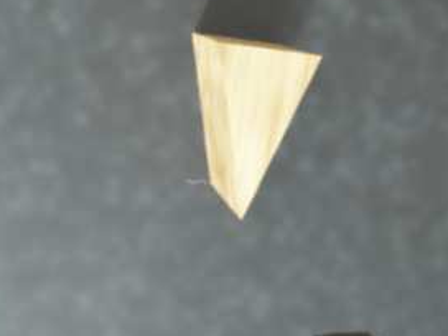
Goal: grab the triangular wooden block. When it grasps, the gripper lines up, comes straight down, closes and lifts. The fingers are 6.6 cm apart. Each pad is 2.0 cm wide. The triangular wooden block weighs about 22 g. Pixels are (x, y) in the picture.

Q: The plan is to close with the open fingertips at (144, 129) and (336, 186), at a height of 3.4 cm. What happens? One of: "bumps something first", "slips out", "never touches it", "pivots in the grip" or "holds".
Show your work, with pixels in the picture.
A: Way in: clear.
The fingers overlap it by 0.7 cm from their tips.
Width at the pads: 1.6 cm
Once gripped, the pads press on it about 15° from head-on.
Weight: about 22 g
Center of mass: (242, 96), 1.7 cm horizontally from the middle of where it's gripped
The pads can hold that.
Answer: holds
